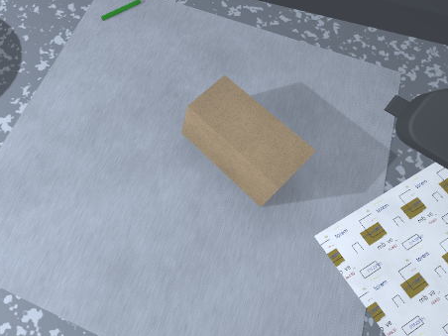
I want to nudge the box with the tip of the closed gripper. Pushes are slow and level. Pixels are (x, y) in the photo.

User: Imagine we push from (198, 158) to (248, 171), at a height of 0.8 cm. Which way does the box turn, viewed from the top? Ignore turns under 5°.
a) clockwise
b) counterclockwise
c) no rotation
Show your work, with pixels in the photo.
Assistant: In the photo, it goes mostly right.
The center of mass is at (242, 141). Projected to the push's height, it's at (237, 149).
The push's line passes below the center of mass.
Pushing right, below the center of mass, turns it counterclockwise.
Answer: b
